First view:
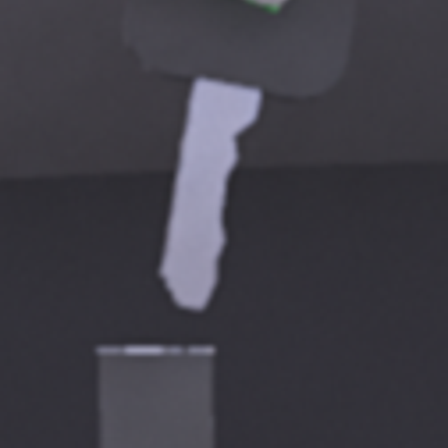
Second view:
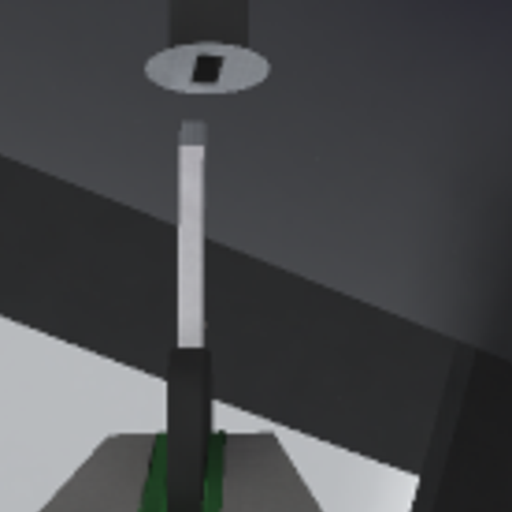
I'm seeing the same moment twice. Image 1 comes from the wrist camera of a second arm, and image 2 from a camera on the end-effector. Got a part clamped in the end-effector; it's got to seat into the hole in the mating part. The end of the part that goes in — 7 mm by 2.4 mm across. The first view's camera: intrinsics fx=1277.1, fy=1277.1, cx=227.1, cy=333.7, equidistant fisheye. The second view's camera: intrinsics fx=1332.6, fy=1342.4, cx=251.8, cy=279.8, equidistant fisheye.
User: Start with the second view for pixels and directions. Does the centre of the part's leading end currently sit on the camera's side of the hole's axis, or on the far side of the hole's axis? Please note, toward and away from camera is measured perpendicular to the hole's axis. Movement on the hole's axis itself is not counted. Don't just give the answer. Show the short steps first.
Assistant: The second view: tip at (193, 122), hole at (207, 69)
The first view: tip at (190, 306), hole at (155, 350)
Let g be the gap along the axis, d the offset away from the second view's camera, and s the offset to the right in the second view
s ≈ -1.5 mm
In the second view it looks 5.6 mm out along the axis: 0.91 g + 0.4 d = 5.6
In the first view it looks 3.8 mm across the axis (right is positive): 1.0 d - 0.07 s = 3.8
Solving: g = 4.5 mm, d = 3.7 mm
Answer: Far side
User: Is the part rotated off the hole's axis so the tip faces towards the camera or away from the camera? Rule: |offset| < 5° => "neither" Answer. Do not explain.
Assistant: Towards
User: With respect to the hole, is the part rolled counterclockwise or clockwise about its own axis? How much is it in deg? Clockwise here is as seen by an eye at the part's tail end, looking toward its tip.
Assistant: 9° counterclockwise
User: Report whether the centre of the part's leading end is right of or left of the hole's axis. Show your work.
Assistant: Tip at (193, 122), hole at (207, 69)
Gap along the axis ≈ 4.5 mm
Pushed straight in, it lands at (193, 83)
Its miss has a component of 13.9 px left
Scale that way ≈ 9.46 px/mm
Offset = 13.9 / 9.46 = 1.5 mm
Answer: Left
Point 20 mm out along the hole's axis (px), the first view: (151, 162)
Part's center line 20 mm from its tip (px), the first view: (221, 121)
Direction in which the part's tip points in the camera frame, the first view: [-0.16, 0.99, 0.01]
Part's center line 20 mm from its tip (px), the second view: (192, 313)
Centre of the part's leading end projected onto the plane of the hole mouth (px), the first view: (192, 349)
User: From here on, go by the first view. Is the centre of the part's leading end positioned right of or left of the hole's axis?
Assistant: Right
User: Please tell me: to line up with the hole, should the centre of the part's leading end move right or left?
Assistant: Left
